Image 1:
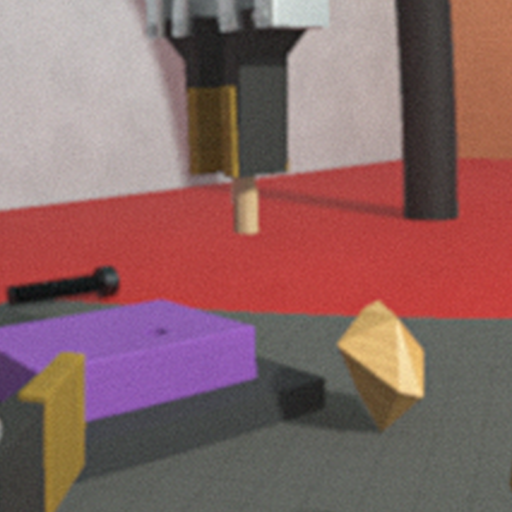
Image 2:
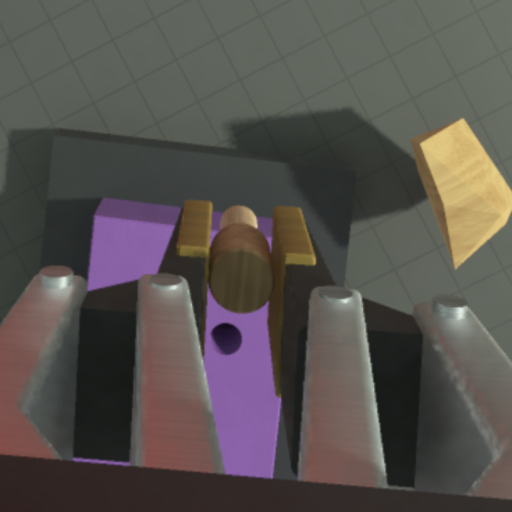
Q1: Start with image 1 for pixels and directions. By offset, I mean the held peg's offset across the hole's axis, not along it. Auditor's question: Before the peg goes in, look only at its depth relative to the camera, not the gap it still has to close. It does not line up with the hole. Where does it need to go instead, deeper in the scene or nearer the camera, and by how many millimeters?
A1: Nearer the camera, 21.8 mm

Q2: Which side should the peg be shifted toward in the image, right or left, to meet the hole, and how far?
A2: Left, 29.0 mm

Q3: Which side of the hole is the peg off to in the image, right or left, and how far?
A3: Right, 29.0 mm

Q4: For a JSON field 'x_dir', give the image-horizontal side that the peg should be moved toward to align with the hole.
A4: left
